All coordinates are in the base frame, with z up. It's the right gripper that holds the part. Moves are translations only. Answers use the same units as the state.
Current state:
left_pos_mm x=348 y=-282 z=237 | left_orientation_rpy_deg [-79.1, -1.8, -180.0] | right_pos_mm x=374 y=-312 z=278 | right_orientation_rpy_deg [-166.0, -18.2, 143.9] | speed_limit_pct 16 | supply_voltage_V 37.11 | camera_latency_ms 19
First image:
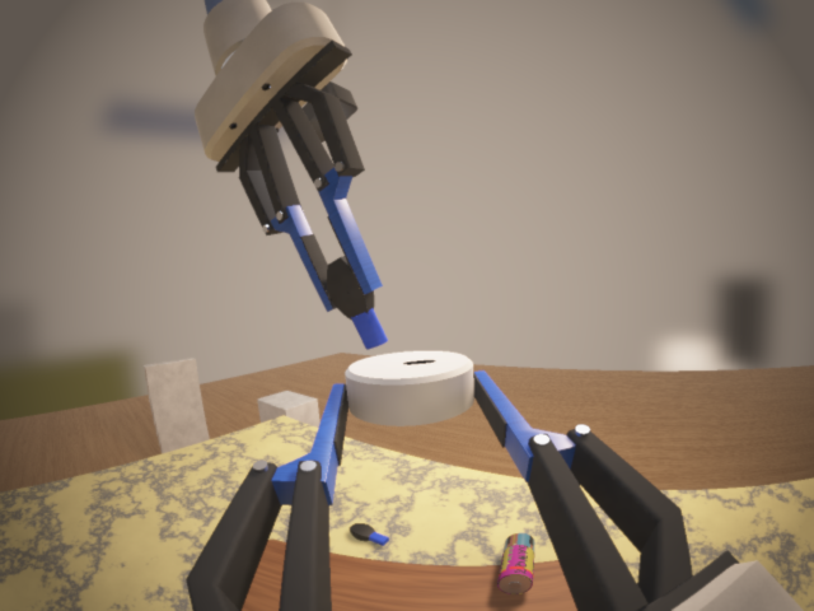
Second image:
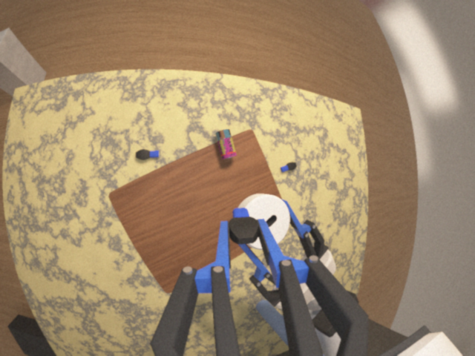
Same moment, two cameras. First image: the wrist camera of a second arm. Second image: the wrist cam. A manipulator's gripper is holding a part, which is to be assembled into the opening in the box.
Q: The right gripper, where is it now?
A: x=374 y=-312 z=278
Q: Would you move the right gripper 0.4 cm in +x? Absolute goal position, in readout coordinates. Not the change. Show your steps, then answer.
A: Now at x=374 y=-312 z=278
Move by x=4 y=0 z=0
x: 374 + 4 = 378
y: -312 + 0 = -312
z: 278 + 0 = 278
Answer: x=378 y=-312 z=278
